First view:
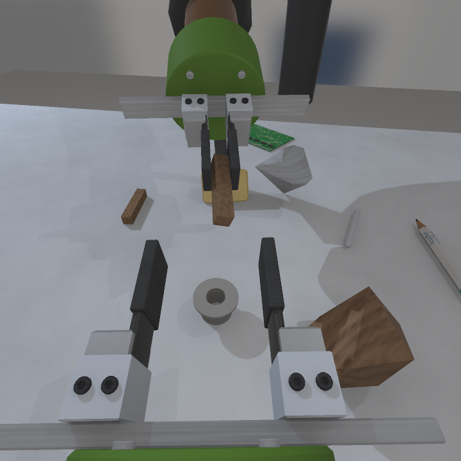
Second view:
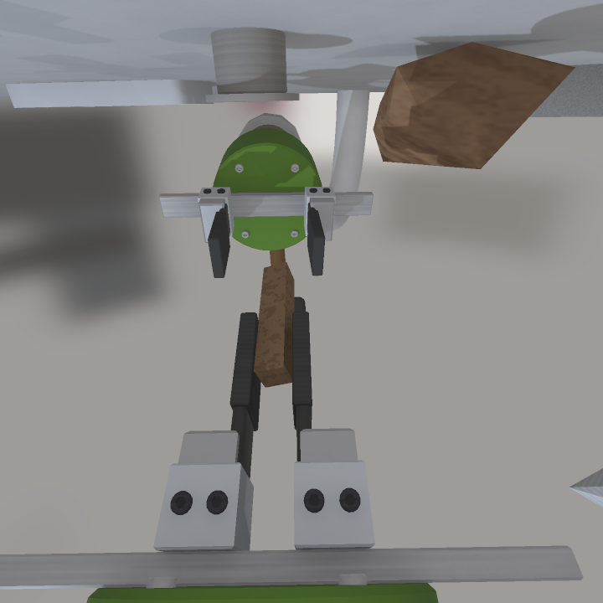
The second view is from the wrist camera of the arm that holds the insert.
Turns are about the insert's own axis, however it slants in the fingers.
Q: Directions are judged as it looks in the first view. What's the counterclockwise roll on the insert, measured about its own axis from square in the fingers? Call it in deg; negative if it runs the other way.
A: -17

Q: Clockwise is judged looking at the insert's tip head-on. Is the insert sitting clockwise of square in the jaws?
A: Yes

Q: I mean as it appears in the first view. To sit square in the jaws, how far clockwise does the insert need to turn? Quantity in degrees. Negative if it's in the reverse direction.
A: -17

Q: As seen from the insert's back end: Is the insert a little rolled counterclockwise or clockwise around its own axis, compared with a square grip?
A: Counterclockwise

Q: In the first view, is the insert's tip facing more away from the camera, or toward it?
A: Toward

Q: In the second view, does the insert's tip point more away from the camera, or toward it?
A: Away
